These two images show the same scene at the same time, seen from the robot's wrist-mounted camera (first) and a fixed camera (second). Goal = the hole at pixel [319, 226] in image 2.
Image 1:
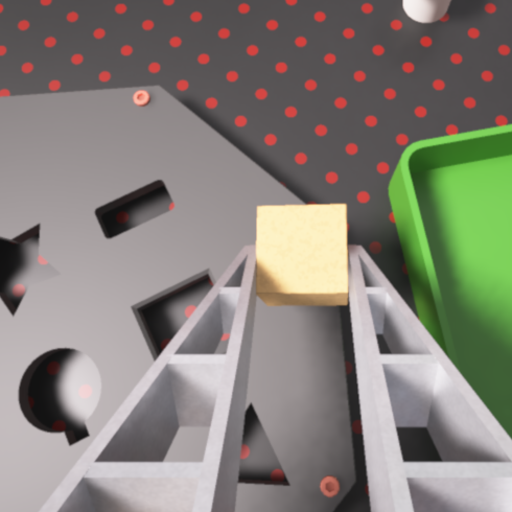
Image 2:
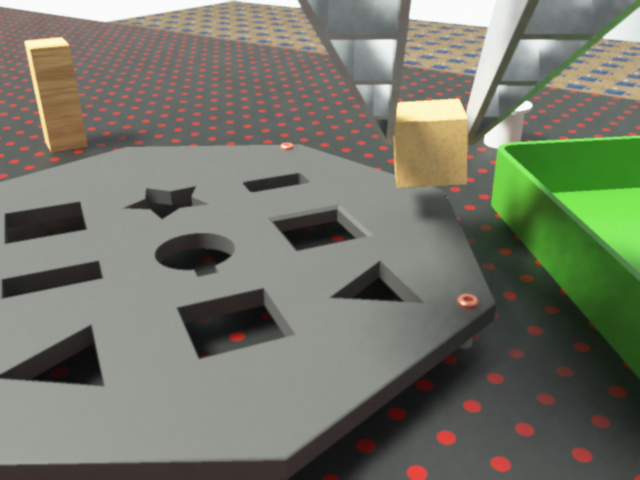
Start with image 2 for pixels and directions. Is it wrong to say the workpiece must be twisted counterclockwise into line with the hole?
No
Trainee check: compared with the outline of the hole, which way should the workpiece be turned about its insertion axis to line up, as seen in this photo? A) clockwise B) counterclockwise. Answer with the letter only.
B
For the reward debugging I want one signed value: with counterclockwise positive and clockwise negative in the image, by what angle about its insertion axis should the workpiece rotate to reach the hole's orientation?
27.1°
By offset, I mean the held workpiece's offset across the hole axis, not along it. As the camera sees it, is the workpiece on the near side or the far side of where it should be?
the far side
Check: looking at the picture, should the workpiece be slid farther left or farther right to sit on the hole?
Farther left
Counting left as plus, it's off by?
-40.4 mm
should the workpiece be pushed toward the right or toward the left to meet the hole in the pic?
toward the left
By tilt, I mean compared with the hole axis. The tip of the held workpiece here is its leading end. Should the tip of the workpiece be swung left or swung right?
It should be swung left.
